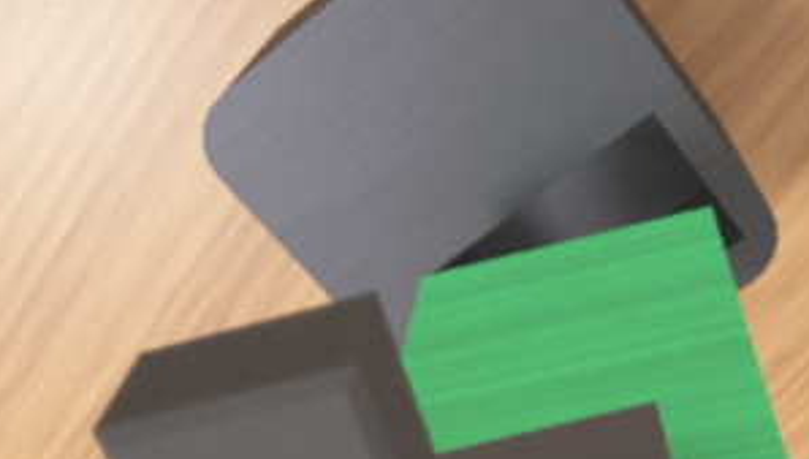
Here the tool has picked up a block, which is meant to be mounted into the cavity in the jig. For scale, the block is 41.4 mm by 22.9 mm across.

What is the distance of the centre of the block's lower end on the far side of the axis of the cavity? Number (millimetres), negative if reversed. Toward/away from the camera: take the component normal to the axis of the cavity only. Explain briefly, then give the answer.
Tip at (583, 311), cavity at (584, 257)
Gap along the axis ≈ 20.4 mm
Pushed straight in, it lands at (576, 255)
Its miss has a component of 2.7 px to the near side
Scale that way ≈ 5.75 px/mm
Offset = 2.7 / 5.75 = 0.5 mm
Answer: -0.5
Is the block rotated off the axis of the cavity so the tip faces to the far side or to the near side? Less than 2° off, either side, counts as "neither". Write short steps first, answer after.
If it were straight, the block would be seen about 26° from end-on
It's seen about 27° from end-on
Its rear end leans 27 - 26 = 1° to the far side, so its tip points to the near side
Answer: neither
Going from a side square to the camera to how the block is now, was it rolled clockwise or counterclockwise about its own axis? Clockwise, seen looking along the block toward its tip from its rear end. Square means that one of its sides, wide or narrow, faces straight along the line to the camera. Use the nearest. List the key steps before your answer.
Across its tip, its midline runs from (451, 342) to (721, 279)
Square to the camera, that would run from (445, 315) to (723, 307)
So it's rolled about 13° counterclockwise
Answer: counterclockwise
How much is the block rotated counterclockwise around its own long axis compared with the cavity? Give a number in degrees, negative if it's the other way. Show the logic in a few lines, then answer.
Across its tip, its midline runs from (451, 342) to (721, 279)
Matched to the cavity, that would run from (475, 382) to (700, 234)
So it's rolled about 22° clockwise
Answer: -22
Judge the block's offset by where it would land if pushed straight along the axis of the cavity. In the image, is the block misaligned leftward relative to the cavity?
Yes
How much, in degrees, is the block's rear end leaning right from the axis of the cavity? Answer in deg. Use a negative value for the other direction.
-3
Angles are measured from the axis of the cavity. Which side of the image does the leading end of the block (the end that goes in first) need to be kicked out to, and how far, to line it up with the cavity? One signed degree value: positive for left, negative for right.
3°
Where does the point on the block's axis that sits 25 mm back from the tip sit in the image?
(586, 402)
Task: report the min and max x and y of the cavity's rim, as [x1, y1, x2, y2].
[427, 111, 745, 386]
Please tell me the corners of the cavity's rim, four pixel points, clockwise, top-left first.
(427, 276), (653, 111), (745, 237), (524, 386)
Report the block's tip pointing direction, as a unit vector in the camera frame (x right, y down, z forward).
[0.05, -0.46, 0.89]
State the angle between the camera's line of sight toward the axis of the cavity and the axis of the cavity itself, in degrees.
23°
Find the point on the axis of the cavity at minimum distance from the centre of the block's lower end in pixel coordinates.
(593, 313)
